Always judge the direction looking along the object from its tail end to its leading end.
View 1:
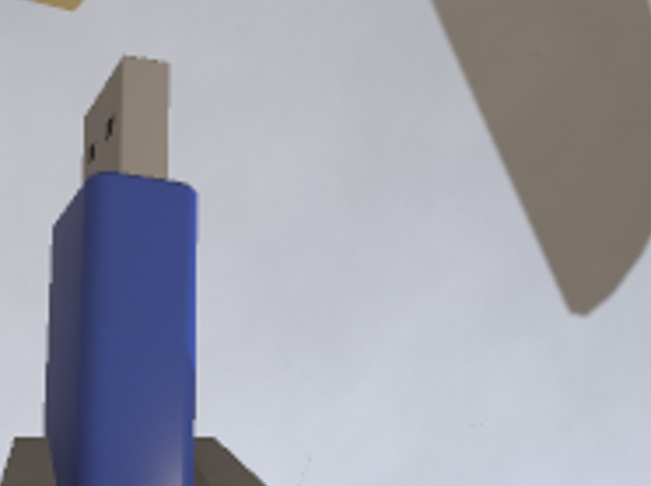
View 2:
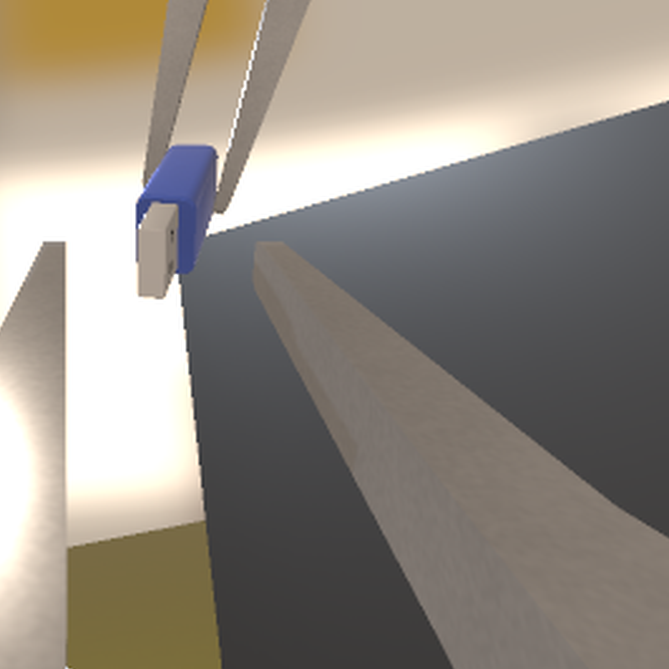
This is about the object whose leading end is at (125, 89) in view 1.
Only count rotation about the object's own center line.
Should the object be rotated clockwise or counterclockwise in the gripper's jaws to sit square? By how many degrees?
Counterclockwise, 12°
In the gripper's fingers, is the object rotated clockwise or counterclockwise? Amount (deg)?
Clockwise, 12°
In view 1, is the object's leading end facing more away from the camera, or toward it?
Away
